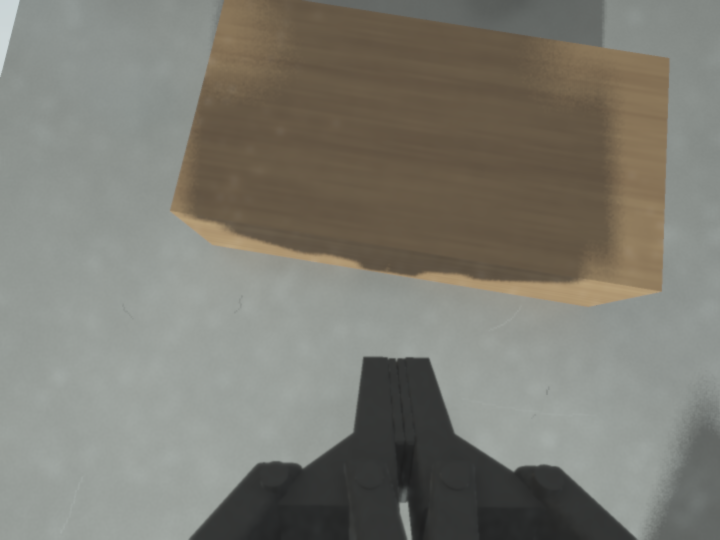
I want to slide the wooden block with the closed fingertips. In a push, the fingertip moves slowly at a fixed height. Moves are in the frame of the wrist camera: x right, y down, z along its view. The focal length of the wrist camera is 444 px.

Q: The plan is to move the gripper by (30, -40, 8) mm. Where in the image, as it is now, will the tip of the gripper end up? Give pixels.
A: (508, 219)

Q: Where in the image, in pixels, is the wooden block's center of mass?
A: (421, 159)

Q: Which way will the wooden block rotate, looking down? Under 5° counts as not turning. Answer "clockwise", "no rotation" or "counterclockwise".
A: counterclockwise
